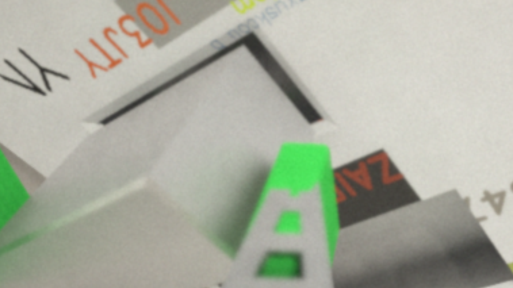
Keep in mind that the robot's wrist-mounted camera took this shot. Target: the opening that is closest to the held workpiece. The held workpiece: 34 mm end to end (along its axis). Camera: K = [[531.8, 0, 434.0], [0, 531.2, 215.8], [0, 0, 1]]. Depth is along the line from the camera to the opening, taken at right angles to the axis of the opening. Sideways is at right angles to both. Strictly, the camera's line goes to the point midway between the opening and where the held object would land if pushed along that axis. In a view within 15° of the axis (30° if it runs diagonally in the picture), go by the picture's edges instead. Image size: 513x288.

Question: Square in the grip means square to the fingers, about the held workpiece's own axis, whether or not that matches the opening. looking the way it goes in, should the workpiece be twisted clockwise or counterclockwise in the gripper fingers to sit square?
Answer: clockwise
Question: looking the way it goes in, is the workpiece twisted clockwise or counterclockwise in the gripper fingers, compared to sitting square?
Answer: counterclockwise
